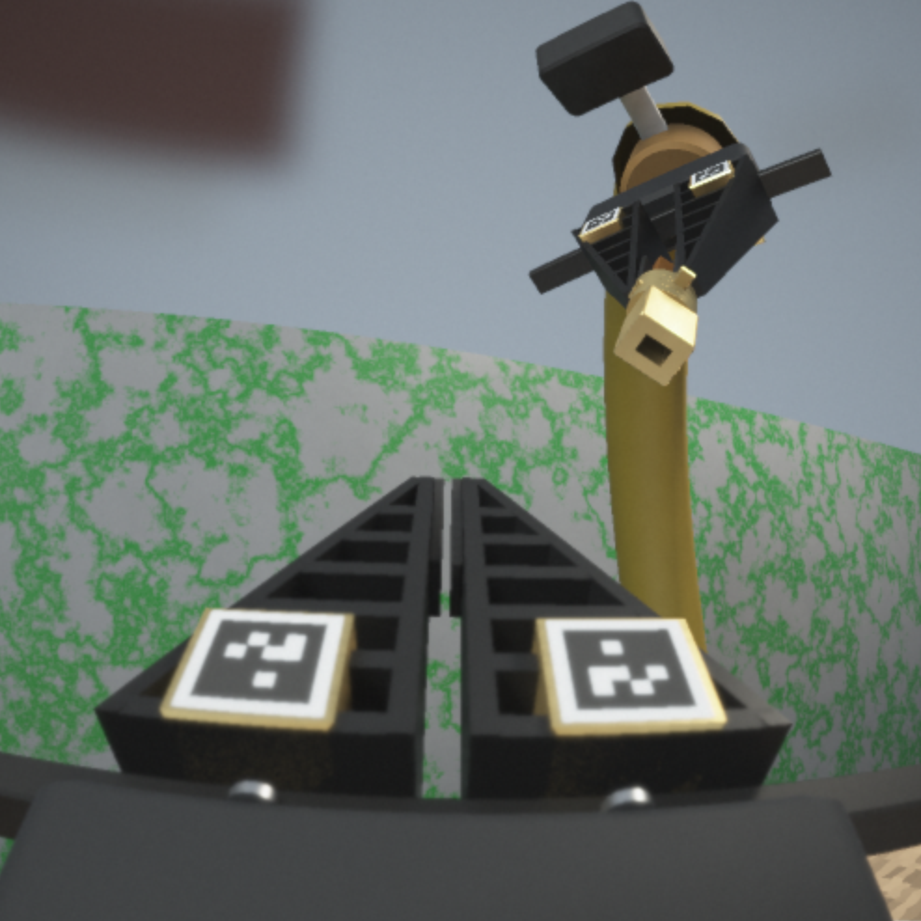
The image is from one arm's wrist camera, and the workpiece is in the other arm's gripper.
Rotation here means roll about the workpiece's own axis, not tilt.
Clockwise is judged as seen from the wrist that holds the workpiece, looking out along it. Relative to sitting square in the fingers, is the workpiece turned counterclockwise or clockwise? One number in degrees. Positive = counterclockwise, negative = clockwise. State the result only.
-32

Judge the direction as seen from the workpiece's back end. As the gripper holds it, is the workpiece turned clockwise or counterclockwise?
clockwise

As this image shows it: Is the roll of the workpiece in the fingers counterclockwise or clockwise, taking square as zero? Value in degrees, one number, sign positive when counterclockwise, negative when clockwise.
32
